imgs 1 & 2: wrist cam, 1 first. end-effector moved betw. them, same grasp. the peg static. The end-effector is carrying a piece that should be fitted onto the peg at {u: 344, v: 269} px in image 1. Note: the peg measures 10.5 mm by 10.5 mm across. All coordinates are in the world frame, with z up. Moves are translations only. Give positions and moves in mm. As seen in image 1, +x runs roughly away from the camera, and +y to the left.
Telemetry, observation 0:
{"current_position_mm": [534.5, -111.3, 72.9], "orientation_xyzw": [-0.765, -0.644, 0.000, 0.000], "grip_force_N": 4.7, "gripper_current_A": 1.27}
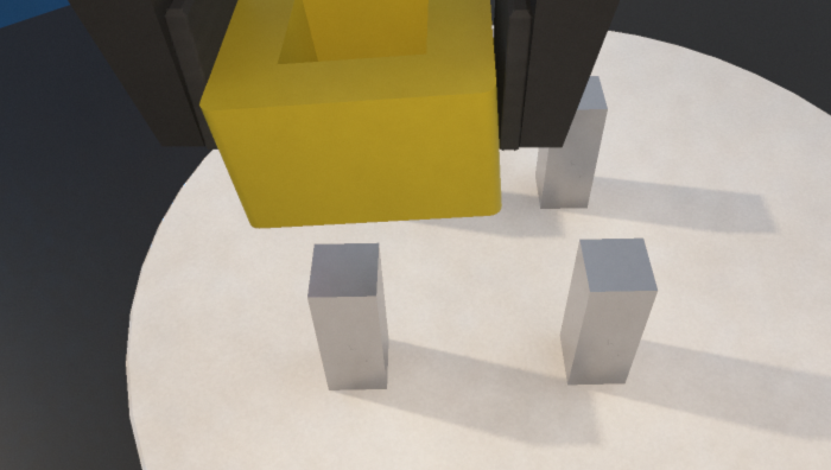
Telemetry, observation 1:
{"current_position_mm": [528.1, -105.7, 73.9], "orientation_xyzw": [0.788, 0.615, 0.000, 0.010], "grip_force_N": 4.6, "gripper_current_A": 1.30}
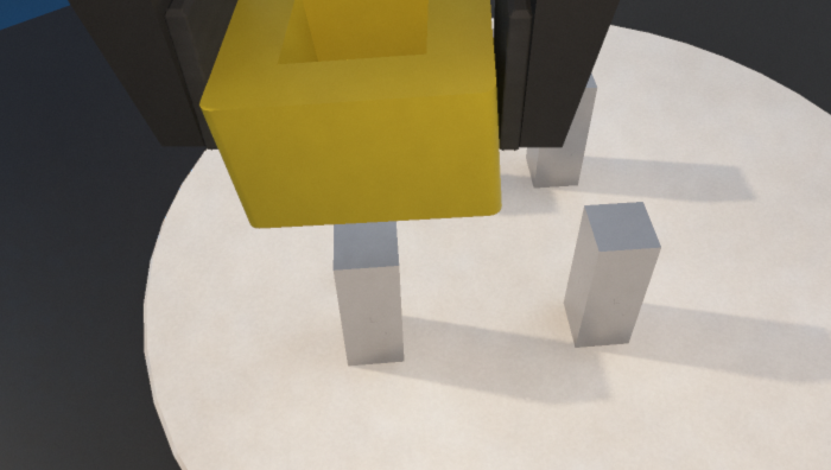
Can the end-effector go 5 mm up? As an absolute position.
[528.1, -105.7, 78.9]
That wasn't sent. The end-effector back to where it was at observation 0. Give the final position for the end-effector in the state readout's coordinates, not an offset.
[534.5, -111.3, 72.9]
